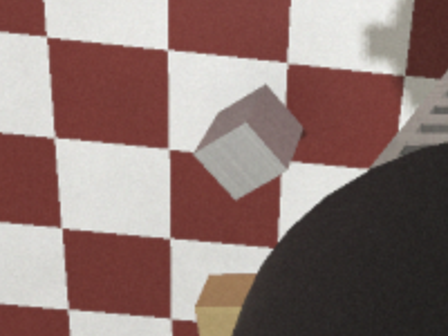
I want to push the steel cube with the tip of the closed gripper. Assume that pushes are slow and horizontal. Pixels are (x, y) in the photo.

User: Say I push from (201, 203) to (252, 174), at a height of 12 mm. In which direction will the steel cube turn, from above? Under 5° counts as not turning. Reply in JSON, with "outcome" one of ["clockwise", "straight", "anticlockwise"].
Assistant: {"outcome": "anticlockwise"}
